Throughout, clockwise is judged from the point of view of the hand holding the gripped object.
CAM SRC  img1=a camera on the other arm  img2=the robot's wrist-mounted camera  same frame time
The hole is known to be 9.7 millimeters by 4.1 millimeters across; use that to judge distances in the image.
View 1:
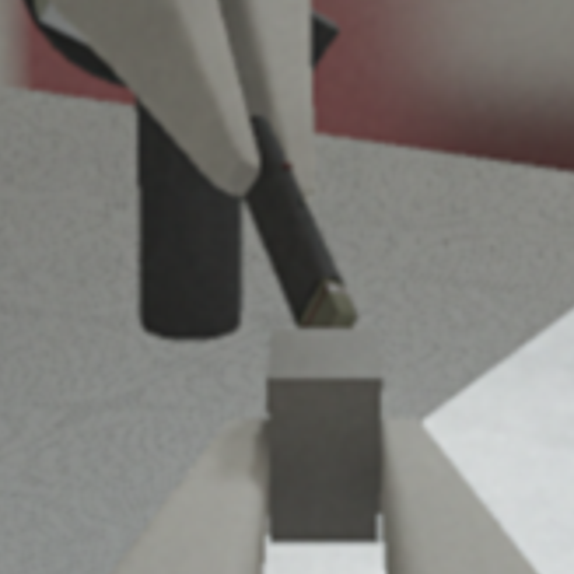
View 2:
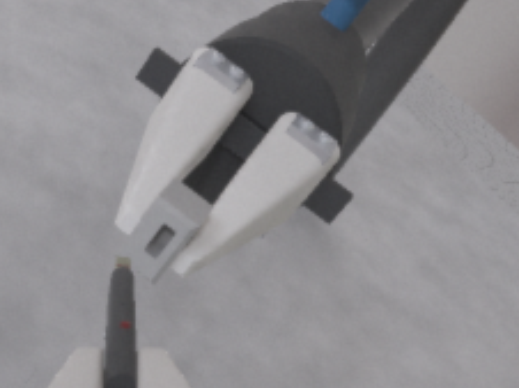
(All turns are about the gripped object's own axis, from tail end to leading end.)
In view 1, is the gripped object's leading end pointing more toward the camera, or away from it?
toward
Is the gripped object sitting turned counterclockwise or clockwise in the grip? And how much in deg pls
8° clockwise
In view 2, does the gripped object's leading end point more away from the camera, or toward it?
away
